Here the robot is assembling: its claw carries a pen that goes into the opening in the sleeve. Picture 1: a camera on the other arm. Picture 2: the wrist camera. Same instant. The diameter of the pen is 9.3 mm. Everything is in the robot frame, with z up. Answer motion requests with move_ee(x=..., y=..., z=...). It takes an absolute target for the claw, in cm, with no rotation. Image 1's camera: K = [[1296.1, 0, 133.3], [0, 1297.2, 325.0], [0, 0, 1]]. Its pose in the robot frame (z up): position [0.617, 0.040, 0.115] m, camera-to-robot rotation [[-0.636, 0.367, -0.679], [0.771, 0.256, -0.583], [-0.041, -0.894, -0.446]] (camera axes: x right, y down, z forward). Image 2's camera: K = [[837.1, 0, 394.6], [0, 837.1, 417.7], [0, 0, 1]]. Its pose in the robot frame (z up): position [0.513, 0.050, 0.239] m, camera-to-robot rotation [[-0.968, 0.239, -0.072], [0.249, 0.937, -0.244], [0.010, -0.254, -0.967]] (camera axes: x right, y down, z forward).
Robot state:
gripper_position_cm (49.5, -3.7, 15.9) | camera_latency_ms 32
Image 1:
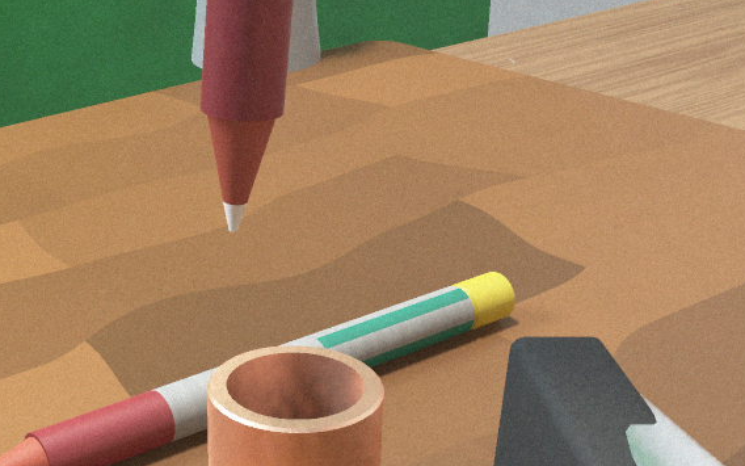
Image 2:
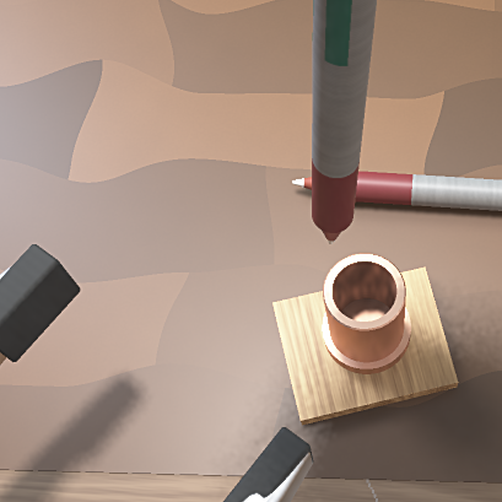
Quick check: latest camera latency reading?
32 ms
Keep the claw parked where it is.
move_ee(x=49.5, y=-3.7, z=15.9)
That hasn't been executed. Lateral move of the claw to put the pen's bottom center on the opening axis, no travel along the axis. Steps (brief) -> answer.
Now at (49.5, -3.7, 15.9)
Move by (-0.6, 0.5, 0.0)
x: 49.5 - 0.6 = 48.9
y: -3.7 + 0.5 = -3.2
z: 15.9 + 0.0 = 15.9
Answer: move_ee(x=48.9, y=-3.2, z=15.9)
